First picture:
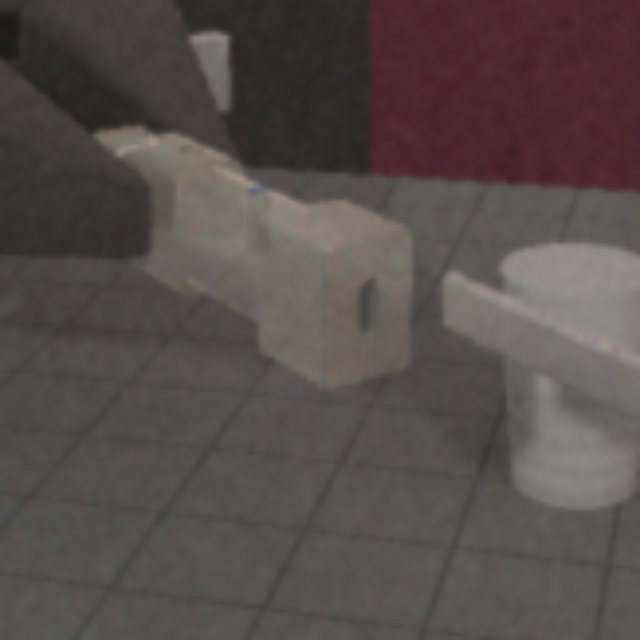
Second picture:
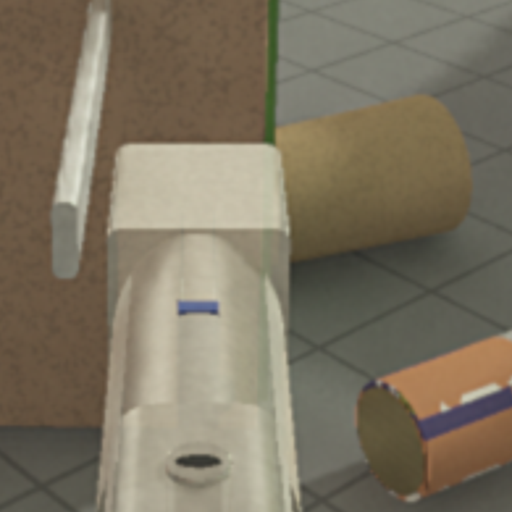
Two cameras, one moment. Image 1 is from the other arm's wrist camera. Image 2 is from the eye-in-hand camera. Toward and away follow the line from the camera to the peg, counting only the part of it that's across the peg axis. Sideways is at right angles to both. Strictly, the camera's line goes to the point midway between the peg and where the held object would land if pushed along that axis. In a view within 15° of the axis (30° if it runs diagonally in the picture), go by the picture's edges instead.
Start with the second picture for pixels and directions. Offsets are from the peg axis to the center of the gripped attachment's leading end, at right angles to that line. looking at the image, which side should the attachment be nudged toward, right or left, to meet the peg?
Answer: left
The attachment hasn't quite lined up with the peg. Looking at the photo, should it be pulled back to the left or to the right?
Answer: It should be pulled back to the left.
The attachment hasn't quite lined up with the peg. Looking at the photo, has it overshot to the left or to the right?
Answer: It has overshot to the right.
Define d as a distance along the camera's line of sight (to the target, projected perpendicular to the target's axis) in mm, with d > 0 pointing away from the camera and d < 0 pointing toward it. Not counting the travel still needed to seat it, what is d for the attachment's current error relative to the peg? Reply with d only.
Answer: -1.4
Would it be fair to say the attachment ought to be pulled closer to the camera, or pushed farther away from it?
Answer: pushed
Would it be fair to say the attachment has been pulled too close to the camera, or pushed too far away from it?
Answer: pulled
